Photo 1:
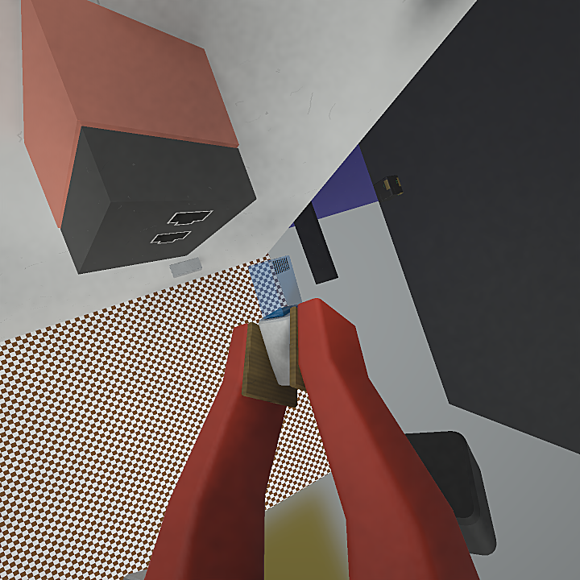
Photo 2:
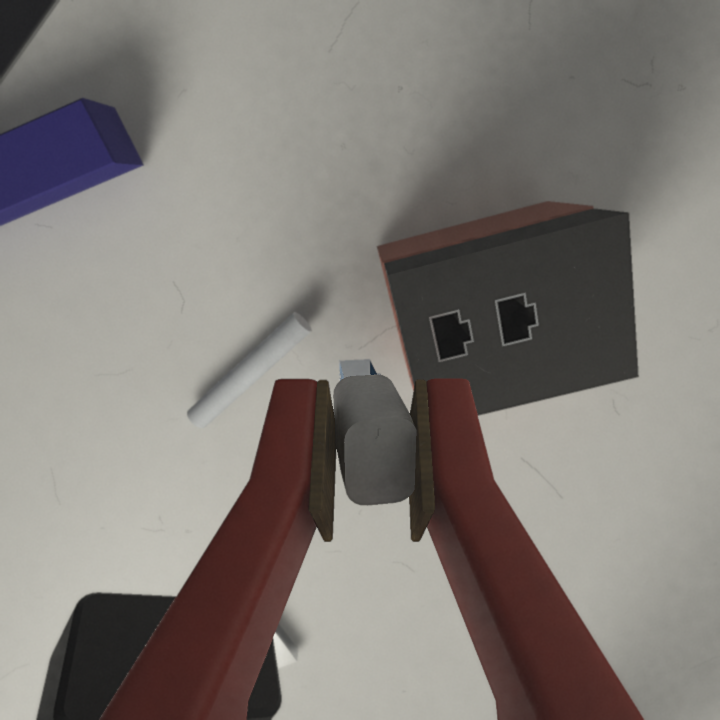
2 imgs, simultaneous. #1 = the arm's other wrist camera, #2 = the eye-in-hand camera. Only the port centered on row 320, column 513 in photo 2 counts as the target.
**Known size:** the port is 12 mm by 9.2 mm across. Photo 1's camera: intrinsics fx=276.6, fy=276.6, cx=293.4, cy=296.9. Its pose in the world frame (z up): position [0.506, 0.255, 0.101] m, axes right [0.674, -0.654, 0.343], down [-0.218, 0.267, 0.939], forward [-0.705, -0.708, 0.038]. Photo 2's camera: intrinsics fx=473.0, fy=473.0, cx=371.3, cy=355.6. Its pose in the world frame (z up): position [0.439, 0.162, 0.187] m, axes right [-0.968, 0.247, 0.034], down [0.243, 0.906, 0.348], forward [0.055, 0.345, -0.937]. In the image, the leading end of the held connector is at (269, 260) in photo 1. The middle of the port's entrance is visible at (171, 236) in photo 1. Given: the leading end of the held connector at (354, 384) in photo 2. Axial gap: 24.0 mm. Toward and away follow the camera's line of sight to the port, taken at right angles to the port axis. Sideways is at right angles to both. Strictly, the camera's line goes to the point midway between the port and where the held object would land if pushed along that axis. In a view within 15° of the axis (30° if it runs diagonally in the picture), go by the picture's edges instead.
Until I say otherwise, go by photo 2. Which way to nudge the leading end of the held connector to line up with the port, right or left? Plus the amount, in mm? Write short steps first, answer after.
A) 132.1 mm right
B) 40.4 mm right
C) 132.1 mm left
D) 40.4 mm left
Tip at (354, 384), port at (513, 320)
Gap along the axis ≈ 24.0 mm
Pushed straight in, it lands at (354, 348)
Its miss has a component of 154.1 px left
Scale that way ≈ 3.81 px/mm
Offset = 154.1 / 3.81 = 40.4 mm
Final answer: B
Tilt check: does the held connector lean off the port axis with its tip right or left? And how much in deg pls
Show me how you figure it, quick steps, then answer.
Tip at (354, 384)
30 mm back along its center line: (377, 450)
If it were straight, that would be at (354, 460)
The difference has a component of 24.0 px right
At about 6.14 px/mm, that's 24.0 / 6.14 = 3.9 mm
Its rear end leans asin(3.9 / 30) = 7° that way, so its tip points left
Final answer: 7 degrees left
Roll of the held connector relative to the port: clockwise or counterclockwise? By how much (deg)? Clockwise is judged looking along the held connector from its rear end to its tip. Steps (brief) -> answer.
Across its tip, its midline runs from (334, 385) to (374, 383)
Matched to the port, that would run from (335, 390) to (374, 378)
So it's rolled about 14° clockwise
Final answer: 14 degrees clockwise
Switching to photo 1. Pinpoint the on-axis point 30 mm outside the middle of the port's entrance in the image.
(199, 312)
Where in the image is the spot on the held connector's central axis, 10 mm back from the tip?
(279, 294)
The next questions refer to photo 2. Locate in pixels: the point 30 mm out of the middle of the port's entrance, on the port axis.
(559, 360)
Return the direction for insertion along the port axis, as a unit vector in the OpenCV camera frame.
[-0.03, -0.35, 0.94]
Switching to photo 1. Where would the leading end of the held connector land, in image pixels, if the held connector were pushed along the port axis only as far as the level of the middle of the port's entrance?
(238, 177)
